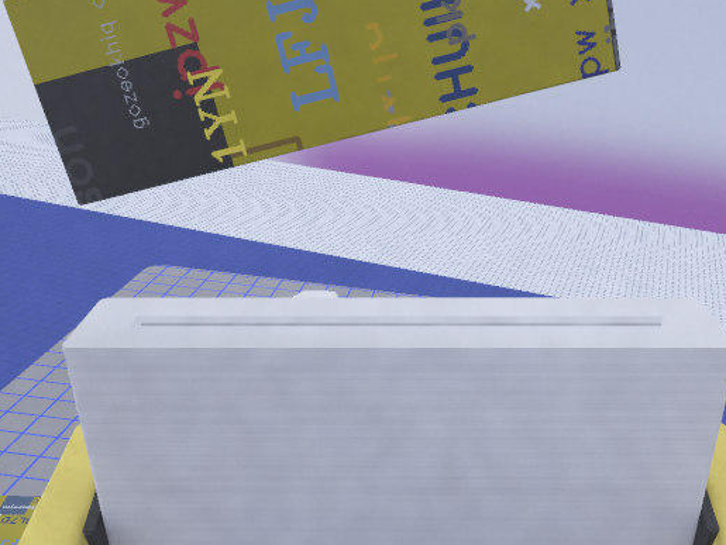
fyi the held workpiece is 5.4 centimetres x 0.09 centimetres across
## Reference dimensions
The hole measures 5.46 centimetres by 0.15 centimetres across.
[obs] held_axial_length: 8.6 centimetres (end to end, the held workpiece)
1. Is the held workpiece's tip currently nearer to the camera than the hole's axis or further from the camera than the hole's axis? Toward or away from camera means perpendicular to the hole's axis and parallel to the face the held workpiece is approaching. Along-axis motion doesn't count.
Further

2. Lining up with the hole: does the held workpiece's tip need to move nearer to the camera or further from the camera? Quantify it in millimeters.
4 mm nearer

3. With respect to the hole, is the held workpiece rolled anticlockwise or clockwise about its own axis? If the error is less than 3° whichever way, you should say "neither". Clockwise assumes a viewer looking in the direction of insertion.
neither

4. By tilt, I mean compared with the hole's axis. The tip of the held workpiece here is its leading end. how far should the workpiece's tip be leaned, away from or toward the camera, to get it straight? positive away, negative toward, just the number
+10.3°

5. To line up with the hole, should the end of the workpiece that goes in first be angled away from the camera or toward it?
away

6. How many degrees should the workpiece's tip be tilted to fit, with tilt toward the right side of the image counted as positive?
-13.0°

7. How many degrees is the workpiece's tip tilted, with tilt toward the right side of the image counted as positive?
13.0°

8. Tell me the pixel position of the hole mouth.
(402, 321)

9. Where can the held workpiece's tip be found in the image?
(343, 139)

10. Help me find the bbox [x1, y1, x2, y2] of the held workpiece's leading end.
[92, 73, 606, 202]

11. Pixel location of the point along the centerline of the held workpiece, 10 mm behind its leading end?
(315, 28)

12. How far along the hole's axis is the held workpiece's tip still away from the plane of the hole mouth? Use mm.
17 mm

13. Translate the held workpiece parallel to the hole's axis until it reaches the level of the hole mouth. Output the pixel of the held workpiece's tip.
(349, 307)

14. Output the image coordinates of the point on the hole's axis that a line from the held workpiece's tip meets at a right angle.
(401, 148)

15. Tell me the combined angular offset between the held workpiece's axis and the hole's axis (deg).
16.5
